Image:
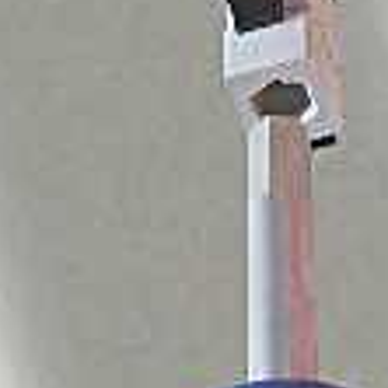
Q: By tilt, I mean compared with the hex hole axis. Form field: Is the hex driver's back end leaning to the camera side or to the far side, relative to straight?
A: The back end leans 12° to the far side.
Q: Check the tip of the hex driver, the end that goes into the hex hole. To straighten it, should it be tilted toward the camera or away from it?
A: Away from it
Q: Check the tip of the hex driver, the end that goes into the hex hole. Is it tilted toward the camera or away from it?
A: Toward the camera
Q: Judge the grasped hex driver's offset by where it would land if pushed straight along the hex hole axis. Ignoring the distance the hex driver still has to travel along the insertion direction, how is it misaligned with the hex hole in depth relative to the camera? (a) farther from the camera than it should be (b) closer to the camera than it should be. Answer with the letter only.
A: b
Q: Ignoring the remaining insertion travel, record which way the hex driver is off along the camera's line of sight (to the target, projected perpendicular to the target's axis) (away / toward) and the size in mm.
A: Toward, 2 mm
